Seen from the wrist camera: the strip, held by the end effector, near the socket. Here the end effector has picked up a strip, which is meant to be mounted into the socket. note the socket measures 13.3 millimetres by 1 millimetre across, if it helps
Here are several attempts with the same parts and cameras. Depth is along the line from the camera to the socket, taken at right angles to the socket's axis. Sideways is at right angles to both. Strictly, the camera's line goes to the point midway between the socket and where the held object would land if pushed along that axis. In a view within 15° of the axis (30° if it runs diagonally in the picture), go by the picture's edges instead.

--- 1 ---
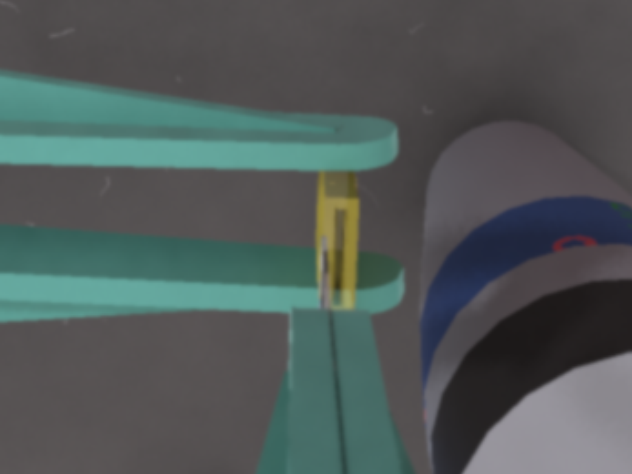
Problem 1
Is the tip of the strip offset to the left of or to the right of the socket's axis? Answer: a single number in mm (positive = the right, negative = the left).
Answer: -2.4
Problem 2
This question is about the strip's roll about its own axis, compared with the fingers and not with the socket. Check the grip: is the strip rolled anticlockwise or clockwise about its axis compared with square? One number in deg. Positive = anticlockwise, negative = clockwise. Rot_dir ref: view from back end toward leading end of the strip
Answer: 0
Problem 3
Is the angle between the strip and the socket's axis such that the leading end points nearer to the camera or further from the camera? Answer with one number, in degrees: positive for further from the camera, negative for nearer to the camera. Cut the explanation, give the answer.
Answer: 0
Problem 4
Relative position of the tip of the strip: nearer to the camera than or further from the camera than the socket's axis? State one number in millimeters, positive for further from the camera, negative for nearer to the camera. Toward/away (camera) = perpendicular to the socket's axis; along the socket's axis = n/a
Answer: -2.3
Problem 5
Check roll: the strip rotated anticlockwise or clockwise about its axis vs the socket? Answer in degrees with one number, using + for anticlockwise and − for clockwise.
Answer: 0
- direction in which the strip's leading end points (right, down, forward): [0.01, -0.22, 0.97]
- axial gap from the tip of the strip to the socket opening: 12.3 mm

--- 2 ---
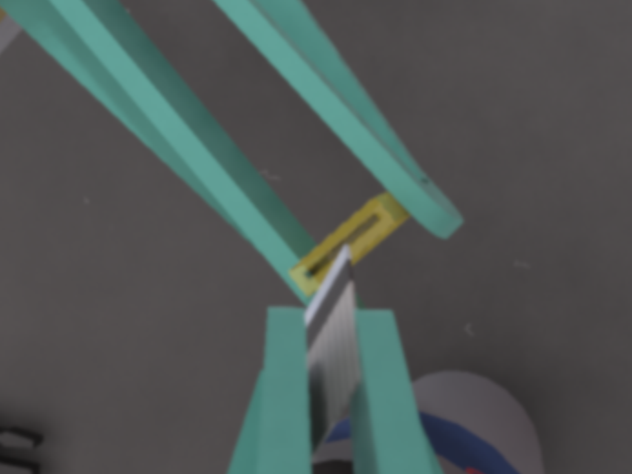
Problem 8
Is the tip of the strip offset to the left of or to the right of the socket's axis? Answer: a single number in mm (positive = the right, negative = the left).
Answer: 3.5
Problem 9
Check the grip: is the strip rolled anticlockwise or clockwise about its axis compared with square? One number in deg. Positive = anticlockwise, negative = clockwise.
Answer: -27
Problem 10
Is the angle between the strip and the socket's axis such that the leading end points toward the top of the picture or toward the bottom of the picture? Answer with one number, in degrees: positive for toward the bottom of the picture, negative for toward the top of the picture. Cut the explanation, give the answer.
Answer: -15
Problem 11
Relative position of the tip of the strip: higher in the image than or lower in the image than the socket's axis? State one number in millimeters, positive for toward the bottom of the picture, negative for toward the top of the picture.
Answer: 1.6
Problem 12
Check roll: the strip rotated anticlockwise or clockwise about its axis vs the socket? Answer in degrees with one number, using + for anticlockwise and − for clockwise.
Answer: 19
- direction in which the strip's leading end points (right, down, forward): [0.01, -0.20, 0.98]
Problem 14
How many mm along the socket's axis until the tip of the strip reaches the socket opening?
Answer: Can't tell exactly when looking along the axis: about 11 to 29 mm. A look from the side would settle it.

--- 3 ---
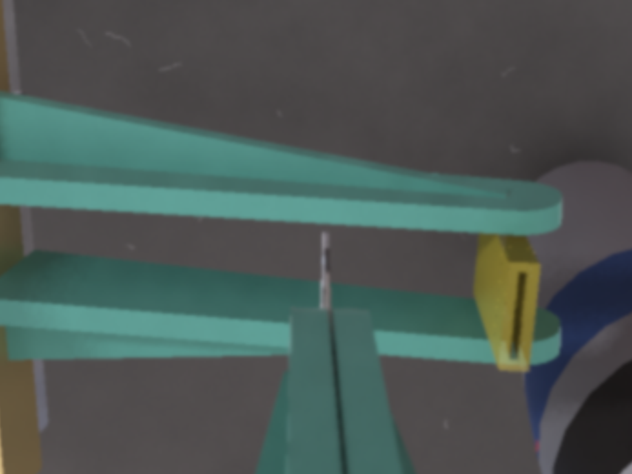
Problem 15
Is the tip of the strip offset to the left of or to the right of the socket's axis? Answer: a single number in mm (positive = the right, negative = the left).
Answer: -23.1
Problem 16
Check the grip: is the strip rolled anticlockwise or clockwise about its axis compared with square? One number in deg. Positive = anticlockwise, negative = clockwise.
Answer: 0
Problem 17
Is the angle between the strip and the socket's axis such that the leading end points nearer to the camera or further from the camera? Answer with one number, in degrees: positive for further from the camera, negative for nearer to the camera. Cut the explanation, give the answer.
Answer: -2
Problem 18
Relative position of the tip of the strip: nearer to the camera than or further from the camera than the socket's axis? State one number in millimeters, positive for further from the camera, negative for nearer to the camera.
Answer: -23.7
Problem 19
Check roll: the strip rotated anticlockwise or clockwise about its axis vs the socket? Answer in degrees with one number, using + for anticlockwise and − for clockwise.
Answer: 1
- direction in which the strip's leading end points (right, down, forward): [0.02, -0.26, 0.97]
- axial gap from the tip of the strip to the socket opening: 25.1 mm

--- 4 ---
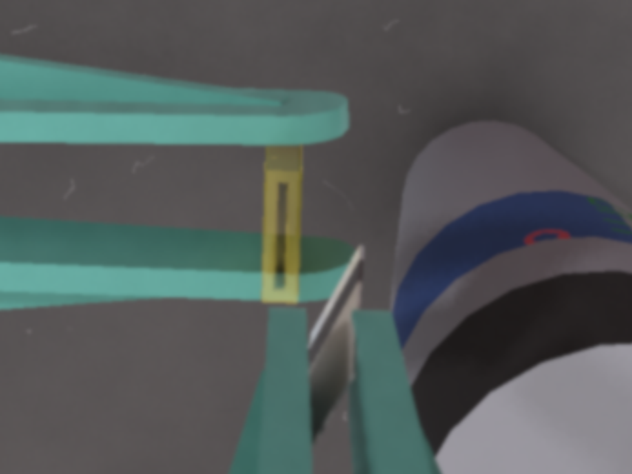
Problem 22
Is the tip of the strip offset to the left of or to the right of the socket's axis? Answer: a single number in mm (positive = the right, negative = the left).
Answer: 6.3
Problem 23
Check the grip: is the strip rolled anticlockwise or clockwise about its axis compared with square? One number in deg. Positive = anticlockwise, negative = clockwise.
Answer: -25
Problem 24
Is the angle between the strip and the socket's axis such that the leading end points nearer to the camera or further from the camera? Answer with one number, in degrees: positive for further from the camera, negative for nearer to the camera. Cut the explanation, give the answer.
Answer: 0
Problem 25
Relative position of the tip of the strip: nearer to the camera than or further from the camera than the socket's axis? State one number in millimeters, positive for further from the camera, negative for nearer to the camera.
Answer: 5.6
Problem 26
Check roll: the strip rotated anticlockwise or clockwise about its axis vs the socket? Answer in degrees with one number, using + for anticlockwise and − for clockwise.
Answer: -25
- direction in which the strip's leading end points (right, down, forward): [0.10, -0.20, 0.98]
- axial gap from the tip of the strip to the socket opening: 3.0 mm

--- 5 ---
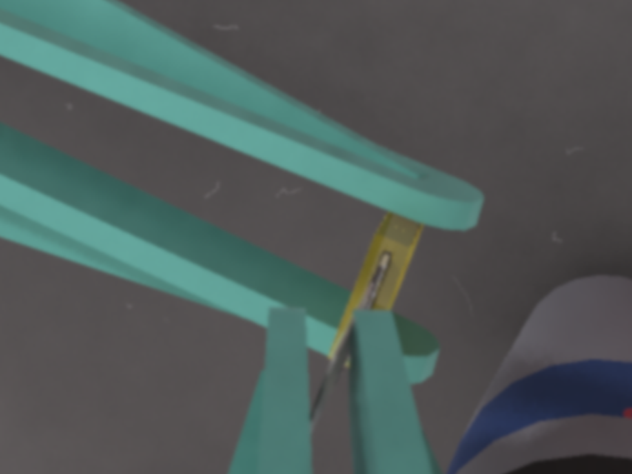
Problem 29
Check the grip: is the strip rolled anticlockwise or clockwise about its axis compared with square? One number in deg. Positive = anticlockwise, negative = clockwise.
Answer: -18
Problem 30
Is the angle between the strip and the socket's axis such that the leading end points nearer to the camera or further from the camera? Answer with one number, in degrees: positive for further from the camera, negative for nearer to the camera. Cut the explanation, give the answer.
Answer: 0
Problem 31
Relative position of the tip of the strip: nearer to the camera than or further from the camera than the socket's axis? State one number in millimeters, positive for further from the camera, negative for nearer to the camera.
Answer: -0.1
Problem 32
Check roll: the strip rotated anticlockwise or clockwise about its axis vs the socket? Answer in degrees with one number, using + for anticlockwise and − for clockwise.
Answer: 0
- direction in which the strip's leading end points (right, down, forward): [0.25, -0.11, 0.96]
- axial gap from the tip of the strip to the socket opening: 0.2 mm

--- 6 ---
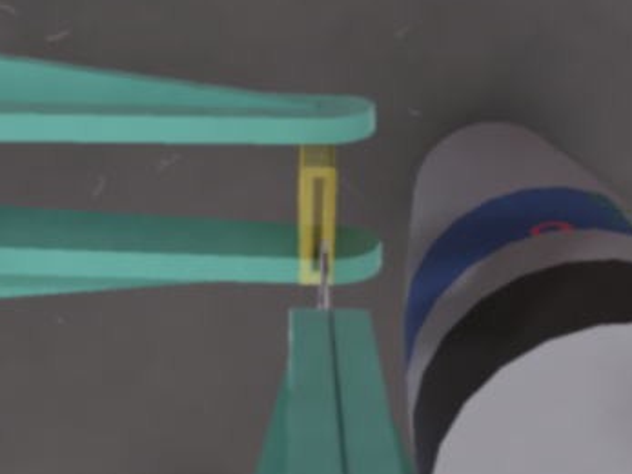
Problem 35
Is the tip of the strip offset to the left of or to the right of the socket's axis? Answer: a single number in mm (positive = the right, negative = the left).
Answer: 0.0
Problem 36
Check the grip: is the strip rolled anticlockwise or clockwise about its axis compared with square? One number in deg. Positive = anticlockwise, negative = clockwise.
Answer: 0
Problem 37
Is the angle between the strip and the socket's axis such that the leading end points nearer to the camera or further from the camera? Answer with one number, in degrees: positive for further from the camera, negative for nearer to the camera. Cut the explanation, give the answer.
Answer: 0
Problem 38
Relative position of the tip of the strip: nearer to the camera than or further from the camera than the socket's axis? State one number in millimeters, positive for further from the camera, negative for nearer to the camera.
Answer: 0.0
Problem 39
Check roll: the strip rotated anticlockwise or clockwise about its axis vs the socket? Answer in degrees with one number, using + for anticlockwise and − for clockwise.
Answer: 0
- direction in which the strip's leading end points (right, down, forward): [0.01, -0.20, 0.98]
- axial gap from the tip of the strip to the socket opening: 20.0 mm
